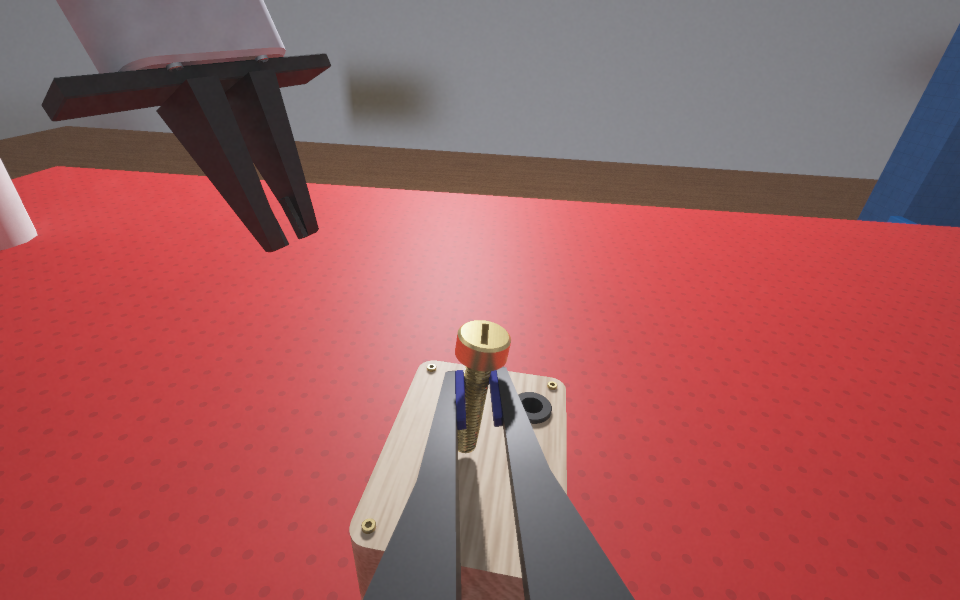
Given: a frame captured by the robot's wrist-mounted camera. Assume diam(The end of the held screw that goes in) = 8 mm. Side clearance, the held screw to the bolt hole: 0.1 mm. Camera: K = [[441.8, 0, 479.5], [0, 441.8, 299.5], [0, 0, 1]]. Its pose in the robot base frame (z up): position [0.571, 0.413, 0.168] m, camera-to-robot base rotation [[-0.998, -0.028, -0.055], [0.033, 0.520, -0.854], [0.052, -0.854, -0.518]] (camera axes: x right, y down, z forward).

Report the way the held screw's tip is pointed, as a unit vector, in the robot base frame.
[0.10, 0.02, -1.00]
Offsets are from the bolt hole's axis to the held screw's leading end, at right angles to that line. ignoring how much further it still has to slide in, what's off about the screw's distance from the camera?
it's too close
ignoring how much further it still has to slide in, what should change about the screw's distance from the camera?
make it farther
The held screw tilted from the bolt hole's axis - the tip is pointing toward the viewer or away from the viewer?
toward
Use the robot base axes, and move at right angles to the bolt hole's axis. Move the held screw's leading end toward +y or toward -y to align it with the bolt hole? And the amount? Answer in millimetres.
20.1 mm -y
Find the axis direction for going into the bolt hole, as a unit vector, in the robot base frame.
[0.00, 0.00, -1.00]
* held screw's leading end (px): (464, 444)
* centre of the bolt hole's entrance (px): (531, 405)
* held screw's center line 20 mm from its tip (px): (472, 398)
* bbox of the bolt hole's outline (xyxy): [520, 397, 542, 413]
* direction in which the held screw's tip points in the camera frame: [-0.15, 0.86, 0.49]
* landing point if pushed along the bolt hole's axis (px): (464, 447)
